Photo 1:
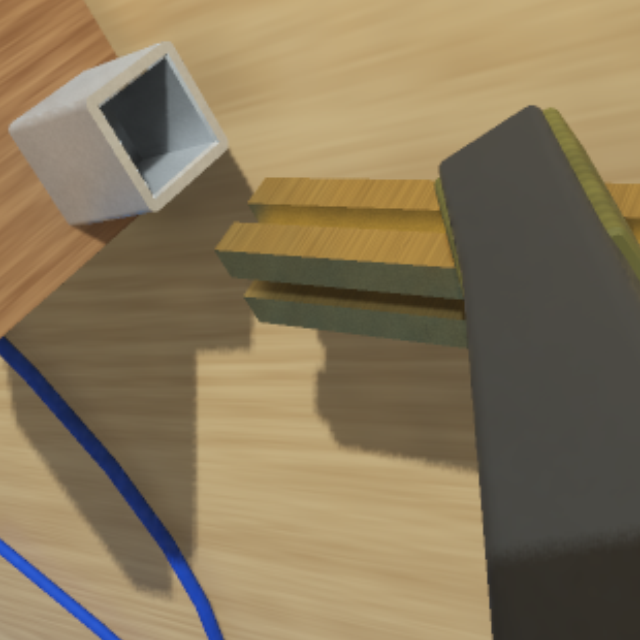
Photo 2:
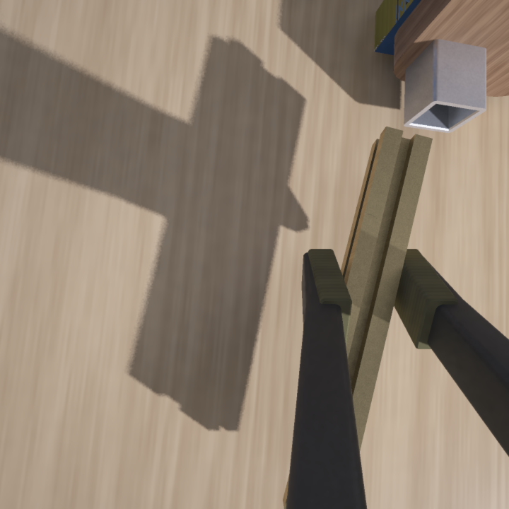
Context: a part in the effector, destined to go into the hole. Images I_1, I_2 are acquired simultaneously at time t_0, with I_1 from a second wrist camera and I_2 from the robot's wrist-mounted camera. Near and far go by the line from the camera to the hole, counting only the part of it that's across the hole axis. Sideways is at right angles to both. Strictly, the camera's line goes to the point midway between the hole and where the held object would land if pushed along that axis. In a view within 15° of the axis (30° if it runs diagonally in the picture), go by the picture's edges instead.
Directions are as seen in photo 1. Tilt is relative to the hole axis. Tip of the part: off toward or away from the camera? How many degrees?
Toward, 6°
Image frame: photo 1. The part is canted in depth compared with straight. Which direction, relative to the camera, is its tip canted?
Toward the camera
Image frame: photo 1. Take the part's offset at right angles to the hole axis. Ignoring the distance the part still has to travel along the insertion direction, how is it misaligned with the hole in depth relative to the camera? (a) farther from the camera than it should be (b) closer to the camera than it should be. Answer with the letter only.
a
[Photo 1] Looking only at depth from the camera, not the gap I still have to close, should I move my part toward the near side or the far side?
Toward the near side.
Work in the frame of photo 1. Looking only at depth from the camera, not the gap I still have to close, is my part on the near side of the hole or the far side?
It's on the far side.
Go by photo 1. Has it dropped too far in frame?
Yes
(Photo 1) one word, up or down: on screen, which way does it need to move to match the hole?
up
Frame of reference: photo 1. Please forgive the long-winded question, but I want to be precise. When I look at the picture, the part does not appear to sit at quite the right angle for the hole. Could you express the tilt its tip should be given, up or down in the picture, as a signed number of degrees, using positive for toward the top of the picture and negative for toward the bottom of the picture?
-10°
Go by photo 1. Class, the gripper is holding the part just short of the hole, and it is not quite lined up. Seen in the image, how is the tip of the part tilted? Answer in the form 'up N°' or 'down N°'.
up 10°
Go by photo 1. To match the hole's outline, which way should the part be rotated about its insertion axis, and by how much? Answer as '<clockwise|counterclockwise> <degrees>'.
clockwise 10
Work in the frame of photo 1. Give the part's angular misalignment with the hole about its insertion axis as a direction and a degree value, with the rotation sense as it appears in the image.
anticlockwise 10 deg
